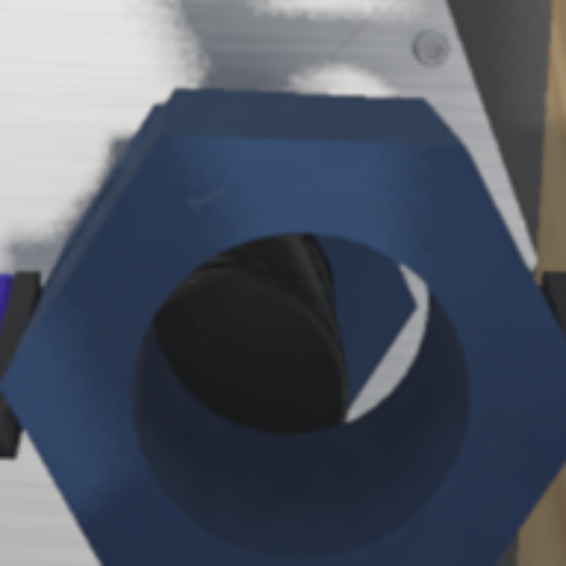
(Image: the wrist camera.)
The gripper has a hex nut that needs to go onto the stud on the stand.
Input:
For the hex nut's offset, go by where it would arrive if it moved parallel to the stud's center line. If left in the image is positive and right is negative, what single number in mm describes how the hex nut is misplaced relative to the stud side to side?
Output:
-6 mm

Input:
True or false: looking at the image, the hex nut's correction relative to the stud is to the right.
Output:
False

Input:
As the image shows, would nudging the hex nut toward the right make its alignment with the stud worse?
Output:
Yes

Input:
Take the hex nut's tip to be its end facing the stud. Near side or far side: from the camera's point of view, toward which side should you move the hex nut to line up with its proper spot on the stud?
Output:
Far side

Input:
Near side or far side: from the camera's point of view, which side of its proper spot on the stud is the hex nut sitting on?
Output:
Near side
